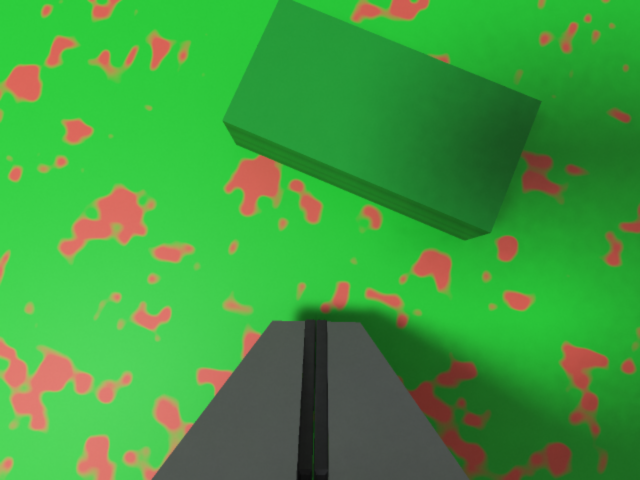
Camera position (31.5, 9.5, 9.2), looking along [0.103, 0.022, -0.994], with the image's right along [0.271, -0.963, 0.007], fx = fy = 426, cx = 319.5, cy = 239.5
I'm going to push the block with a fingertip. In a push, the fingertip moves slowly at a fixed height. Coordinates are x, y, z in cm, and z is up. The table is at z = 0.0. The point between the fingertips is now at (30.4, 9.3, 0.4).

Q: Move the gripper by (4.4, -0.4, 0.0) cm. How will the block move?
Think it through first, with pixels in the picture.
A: The push goes from (315, 342) to (391, 145).
In the picture, it goes mostly up.
The center of mass is at (377, 124). Projected to the push's height, it's at (375, 129).
The push's line passes right of the center of mass.
Pushing up, right of the center of mass, turns it counterclockwise.
Answer: It slides, and turns counterclockwise by about 25° (seen from above).

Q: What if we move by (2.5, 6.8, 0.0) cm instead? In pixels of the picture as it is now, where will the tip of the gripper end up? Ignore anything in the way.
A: (39, 136)
